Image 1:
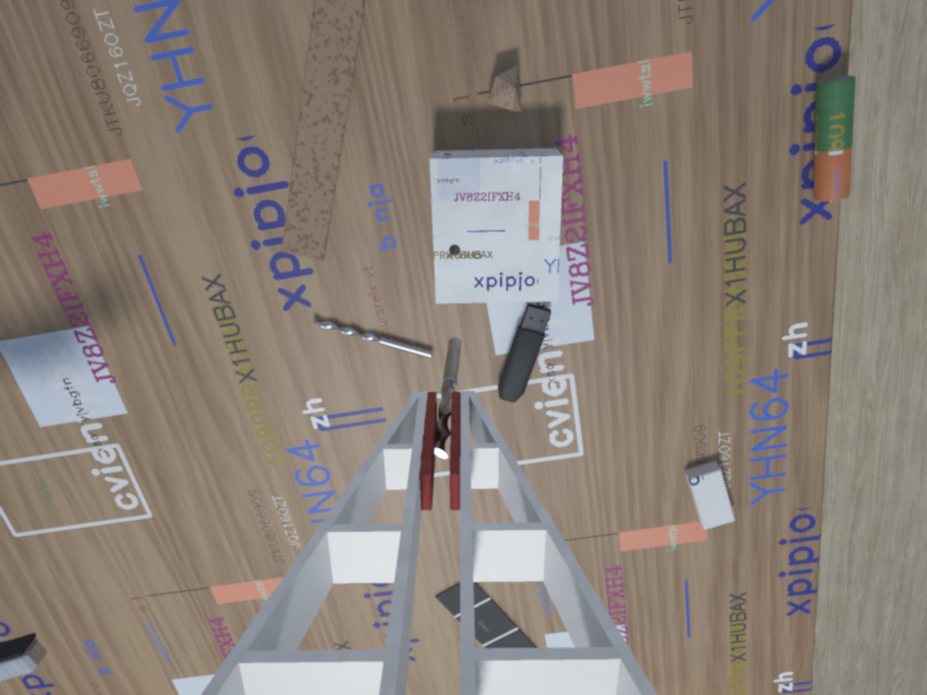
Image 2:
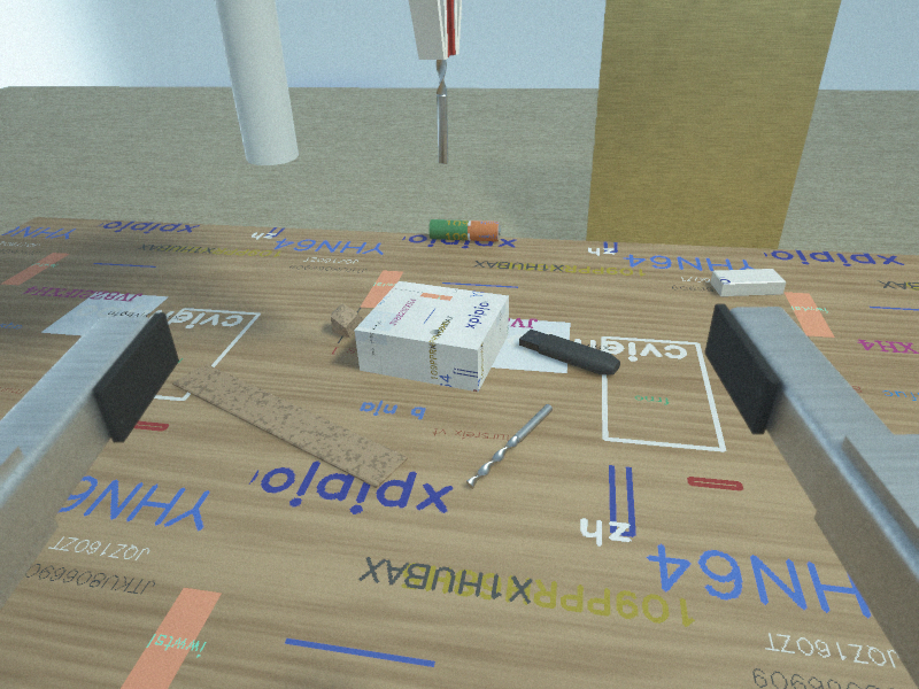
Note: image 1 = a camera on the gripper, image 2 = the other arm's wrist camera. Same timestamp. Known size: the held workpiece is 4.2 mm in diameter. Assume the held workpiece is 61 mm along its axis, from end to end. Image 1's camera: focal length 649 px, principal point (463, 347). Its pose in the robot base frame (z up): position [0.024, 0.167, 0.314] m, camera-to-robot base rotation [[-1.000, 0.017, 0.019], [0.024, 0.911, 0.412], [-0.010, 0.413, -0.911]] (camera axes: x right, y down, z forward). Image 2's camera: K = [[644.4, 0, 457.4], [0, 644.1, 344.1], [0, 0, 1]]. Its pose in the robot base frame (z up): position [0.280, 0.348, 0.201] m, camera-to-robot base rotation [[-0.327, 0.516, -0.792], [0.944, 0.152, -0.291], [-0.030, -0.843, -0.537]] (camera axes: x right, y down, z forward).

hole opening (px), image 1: (454, 250)
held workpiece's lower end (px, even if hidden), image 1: (455, 342)
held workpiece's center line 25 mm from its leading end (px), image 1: (450, 379)
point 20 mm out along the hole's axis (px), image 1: (453, 263)
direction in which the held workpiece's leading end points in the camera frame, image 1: [0.05, -0.44, 0.89]
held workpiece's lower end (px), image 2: (443, 162)
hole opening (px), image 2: (434, 332)
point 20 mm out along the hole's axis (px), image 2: (432, 295)
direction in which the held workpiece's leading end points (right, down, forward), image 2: [0.01, 0.82, 0.58]
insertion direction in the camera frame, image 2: [0.03, 0.84, 0.54]
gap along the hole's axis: 82.9 mm
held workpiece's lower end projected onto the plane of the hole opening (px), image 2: (450, 332)
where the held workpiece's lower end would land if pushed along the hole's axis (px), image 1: (459, 266)

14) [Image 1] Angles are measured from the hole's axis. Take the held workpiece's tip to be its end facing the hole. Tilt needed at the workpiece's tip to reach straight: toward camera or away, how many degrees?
Away, 2°

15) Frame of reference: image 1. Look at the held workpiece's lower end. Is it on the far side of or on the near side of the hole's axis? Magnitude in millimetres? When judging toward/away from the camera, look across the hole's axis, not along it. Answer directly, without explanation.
7.4 mm to the far side

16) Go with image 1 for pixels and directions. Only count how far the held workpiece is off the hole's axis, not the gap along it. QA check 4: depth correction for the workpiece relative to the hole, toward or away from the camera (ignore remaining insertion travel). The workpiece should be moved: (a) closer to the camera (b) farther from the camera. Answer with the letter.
a

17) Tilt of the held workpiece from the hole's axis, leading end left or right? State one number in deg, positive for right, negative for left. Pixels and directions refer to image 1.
2

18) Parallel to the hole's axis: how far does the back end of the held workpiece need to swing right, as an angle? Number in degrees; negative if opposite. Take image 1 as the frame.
2

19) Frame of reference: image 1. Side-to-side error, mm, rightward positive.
2.5 mm

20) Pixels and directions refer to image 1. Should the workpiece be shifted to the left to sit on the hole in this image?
Yes
